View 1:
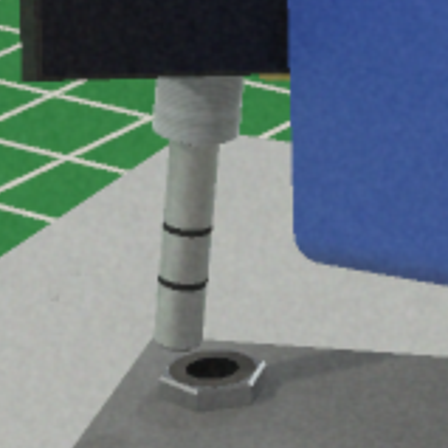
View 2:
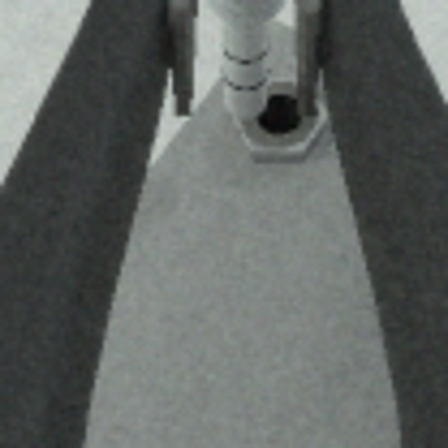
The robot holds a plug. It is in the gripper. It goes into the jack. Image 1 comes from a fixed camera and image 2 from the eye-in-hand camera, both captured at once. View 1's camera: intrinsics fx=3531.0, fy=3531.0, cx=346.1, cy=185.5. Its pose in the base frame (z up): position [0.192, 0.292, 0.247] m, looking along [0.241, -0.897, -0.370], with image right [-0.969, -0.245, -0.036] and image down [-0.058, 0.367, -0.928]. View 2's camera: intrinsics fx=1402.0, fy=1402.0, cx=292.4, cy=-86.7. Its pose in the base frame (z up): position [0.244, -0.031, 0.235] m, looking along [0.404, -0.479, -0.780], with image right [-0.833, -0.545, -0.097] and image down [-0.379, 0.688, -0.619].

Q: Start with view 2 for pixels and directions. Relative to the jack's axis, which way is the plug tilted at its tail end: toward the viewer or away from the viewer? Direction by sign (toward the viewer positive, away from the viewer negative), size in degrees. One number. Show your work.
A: Lower end at [245, 102]
20 mm back along its center line: [245, 30]
If it were straight, that would be at [227, 26]
The difference has a component of 7.4 px toward the viewer
At about 6.14 px/mm, that's 7.4 / 6.14 = 1.2 mm
Its tail end leans asin(1.2 / 20) = 3° that way, so its lower end points away from the viewer
Final answer: 3
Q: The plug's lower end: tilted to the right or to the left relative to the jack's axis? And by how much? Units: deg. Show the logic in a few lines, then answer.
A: Lower end at [245, 102]
20 mm back along its center line: [245, 30]
If it were straight, that would be at [227, 26]
The difference has a component of 17.4 px to the right
At about 7.46 px/mm, that's 17.4 / 7.46 = 2.3 mm
Its tail end leans asin(2.3 / 20) = 7° that way, so its lower end points to the left
Final answer: 7 degrees left
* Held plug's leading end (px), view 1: [177, 345]
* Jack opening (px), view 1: [212, 368]
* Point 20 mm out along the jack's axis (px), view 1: [204, 226]
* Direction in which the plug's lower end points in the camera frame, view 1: [-0.10, 0.93, 0.36]
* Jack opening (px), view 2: [279, 114]
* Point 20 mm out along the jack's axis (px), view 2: [264, 40]
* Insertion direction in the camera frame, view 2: [0.10, 0.62, 0.78]
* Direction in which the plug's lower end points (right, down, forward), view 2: [-0.03, 0.59, 0.80]
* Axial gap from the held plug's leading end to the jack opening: 4.2 mm
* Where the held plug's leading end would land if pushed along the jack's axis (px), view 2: [248, 117]
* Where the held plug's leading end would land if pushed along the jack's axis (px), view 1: [179, 374]
